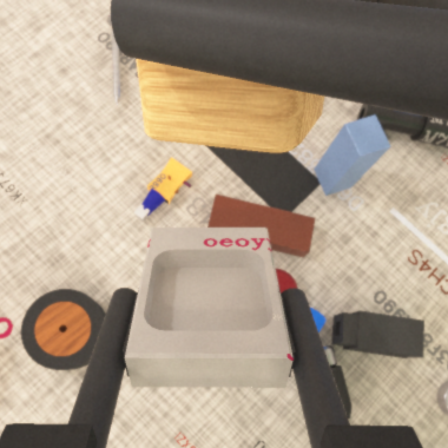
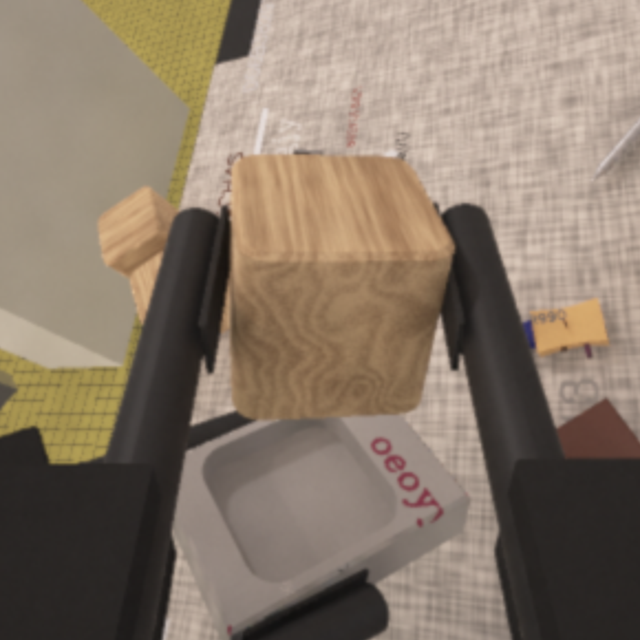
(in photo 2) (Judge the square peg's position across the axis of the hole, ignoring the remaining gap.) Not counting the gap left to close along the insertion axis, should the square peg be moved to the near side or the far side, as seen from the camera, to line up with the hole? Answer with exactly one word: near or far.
far
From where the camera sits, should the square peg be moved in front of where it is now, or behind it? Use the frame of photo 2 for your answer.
behind
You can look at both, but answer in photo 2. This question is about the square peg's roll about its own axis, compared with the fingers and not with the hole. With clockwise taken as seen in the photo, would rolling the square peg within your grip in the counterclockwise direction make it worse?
Yes
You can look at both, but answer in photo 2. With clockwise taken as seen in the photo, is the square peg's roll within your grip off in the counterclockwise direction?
Yes
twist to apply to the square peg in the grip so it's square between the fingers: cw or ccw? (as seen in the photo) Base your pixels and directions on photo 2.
cw
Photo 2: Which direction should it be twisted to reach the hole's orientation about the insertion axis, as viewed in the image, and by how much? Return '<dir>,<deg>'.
counterclockwise,23
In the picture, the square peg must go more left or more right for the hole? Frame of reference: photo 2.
More left
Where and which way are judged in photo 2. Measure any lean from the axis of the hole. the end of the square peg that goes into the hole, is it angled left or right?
left
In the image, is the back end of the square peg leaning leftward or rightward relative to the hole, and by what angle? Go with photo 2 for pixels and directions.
Rightward, 4°
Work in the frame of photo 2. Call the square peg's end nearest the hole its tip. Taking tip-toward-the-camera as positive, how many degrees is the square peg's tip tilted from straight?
4 degrees
